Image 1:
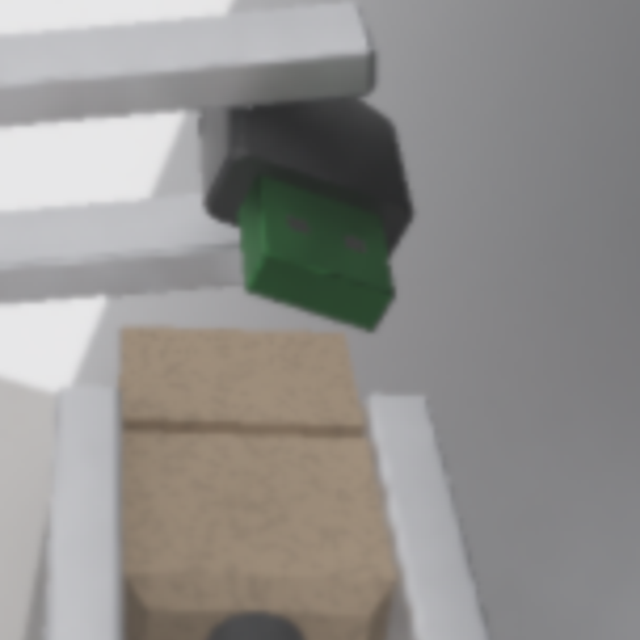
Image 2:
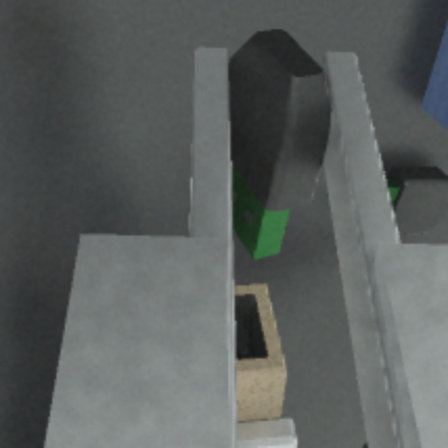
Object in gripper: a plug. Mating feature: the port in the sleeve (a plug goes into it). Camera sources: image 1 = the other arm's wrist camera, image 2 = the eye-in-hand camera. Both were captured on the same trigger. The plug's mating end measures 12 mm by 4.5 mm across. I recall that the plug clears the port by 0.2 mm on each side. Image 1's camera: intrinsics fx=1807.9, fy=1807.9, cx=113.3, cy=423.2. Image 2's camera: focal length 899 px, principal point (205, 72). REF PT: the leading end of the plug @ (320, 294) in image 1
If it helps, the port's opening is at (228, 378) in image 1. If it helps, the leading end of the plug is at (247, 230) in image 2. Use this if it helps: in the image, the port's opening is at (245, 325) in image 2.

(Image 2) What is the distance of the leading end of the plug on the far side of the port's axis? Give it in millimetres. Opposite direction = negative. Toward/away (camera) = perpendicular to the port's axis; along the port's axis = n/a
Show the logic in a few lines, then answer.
Image 2: tip at (247, 230), port at (245, 325)
Image 1: tip at (320, 294), port at (228, 378)
Let g be the gap along the axis, d the offset away from image 2's camera, and s the offset to the right in image 2
s ≈ -1.1 mm
In image 2 it looks 14.1 mm out along the axis: 0.64 g + 0.77 d = 14.1
In image 1 it looks 8.3 mm across the axis (right is positive): 1.0 d - 0.08 s = 8.3
Solving: g = 12.2 mm, d = 8.2 mm
=> 8.2
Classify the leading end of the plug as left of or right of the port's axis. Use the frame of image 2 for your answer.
left
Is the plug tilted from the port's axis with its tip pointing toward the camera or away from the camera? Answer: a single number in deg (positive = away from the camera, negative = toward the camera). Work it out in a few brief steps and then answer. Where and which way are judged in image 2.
If it were straight, the plug would be seen about 46° from end-on
It's seen about 47° from end-on
Its back end leans 47 - 46 = 1° away from the camera, so its tip points toward the camera
=> -1
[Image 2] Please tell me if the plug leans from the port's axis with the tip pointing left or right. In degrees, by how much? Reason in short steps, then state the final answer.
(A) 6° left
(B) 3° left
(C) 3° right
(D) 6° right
Tip at (247, 230)
30 mm back along its center line: (284, 69)
If it were straight, that would be at (261, 69)
The difference has a component of 23.2 px right
At about 7.45 px/mm, that's 23.2 / 7.45 = 3.1 mm
Its back end leans asin(3.1 / 30) = 6° that way, so its tip points left
=> A
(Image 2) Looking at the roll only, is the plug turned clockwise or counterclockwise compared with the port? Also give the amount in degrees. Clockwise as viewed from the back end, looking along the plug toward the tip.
counterclockwise, 19°
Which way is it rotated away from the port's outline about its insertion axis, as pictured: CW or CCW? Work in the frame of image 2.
CCW
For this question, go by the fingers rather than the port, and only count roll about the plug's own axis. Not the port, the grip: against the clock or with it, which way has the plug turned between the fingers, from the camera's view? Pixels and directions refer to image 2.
against
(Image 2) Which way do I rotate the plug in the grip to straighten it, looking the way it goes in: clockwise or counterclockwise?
clockwise
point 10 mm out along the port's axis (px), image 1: (221, 313)
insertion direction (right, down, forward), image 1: [0.00, 0.56, -0.83]
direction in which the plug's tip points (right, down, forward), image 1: [0.00, 0.64, -0.76]
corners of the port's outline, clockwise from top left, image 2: (224, 295), (254, 293), (269, 357), (236, 360)
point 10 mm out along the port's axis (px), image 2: (250, 280)
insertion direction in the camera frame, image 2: [-0.04, 0.82, 0.56]
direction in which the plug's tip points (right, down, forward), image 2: [-0.14, 0.82, 0.55]
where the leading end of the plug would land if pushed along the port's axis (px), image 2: (242, 284)
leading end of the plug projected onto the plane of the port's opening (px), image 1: (335, 373)
